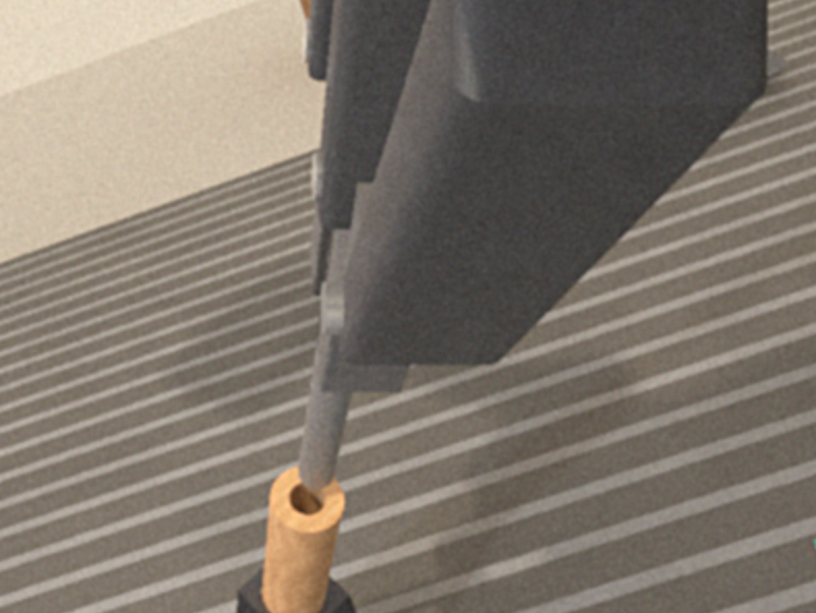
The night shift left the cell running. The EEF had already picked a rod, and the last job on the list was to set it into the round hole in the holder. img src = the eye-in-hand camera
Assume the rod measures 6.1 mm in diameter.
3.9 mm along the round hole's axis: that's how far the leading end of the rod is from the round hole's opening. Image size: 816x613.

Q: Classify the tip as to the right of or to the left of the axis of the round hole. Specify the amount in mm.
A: 1 mm right
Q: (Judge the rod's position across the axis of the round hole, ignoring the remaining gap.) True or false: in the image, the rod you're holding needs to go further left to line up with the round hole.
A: True
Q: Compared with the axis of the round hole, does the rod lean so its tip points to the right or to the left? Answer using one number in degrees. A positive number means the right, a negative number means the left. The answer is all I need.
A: -1
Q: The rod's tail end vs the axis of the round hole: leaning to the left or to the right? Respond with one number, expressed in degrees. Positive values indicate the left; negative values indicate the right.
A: -1
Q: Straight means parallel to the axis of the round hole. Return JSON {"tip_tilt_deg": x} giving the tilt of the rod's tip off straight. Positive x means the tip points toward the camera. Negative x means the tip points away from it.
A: {"tip_tilt_deg": -3}
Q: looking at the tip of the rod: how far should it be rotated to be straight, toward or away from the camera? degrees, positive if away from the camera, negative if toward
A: -3°
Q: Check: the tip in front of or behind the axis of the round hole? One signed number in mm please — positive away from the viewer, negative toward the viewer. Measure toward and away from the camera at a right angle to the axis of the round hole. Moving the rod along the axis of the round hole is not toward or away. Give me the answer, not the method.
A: 3
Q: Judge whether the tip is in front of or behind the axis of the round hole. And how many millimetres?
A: 3 mm behind
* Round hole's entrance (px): [307, 498]
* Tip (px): [315, 472]
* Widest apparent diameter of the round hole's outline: 38 px
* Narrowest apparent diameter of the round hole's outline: 33 px
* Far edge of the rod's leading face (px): [318, 456]
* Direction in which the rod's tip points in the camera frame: [-0.01, 0.60, 0.80]
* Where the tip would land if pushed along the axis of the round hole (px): [314, 484]
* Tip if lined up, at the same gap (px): [309, 487]
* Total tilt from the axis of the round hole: 3°
